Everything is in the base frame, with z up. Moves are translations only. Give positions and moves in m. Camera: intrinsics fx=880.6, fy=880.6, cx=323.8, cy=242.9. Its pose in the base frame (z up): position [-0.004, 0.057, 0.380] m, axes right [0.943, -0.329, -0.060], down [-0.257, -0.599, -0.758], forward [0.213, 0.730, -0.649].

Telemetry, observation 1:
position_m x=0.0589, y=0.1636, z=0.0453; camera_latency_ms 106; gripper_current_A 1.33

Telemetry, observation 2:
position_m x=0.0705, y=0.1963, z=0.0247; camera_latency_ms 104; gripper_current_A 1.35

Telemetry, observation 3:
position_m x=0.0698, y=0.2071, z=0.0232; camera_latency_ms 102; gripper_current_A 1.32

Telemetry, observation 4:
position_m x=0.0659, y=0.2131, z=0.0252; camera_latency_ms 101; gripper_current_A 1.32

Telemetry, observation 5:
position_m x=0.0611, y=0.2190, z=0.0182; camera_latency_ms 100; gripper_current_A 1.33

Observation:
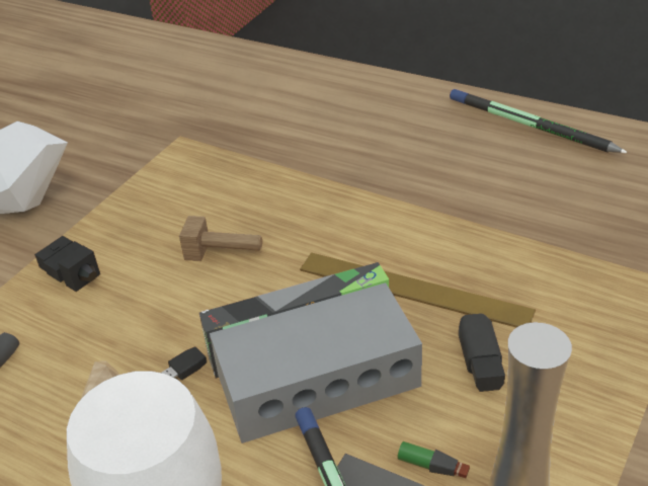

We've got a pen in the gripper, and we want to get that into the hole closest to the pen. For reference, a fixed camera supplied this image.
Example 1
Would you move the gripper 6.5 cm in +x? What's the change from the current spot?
x=0.0650, y=0.0000, z=0.0000

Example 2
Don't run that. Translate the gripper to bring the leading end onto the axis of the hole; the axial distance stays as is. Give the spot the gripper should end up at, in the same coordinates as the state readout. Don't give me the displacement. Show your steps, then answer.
Now at x=0.0611, y=0.2190, z=0.0182
Move by x=0.0036, y=0.0000, z=0.0006
x: 0.0611 + 0.0036 = 0.0647
y: 0.2190 + 0.0000 = 0.2190
z: 0.0182 + 0.0006 = 0.0188
=> x=0.0647, y=0.2190, z=0.0188

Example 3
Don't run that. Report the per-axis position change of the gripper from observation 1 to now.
x=0.0022, y=0.0554, z=-0.0271
